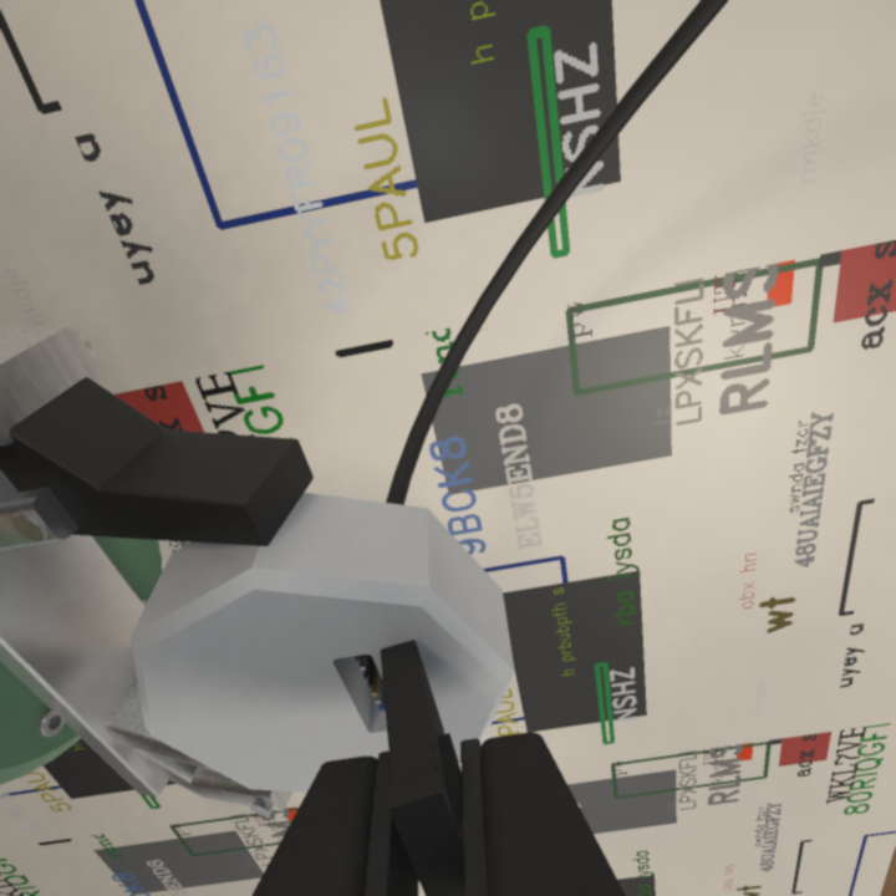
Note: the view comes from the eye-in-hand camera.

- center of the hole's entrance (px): (369, 696)
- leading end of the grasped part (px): (413, 690)
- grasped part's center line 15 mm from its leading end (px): (429, 802)
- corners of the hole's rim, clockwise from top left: (331, 659), (370, 653), (403, 728), (368, 733)
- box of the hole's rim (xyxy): [331, 653, 403, 733]
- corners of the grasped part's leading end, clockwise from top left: (379, 647), (414, 637), (444, 728), (411, 737)
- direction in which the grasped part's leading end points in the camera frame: [-0.17, -0.42, 0.89]
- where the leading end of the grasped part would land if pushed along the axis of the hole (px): (413, 677)

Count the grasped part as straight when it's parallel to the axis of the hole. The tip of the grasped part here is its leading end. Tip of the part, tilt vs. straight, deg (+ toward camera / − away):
-10°

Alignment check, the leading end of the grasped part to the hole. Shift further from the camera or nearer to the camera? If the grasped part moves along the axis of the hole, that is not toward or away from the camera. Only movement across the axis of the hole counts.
further

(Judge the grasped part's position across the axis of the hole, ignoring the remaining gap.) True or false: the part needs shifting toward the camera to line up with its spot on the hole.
False

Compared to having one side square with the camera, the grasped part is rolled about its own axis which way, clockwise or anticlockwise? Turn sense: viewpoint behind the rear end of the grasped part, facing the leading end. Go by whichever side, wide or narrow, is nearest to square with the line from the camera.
anticlockwise

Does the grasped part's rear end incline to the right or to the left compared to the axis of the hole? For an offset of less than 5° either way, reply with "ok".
right
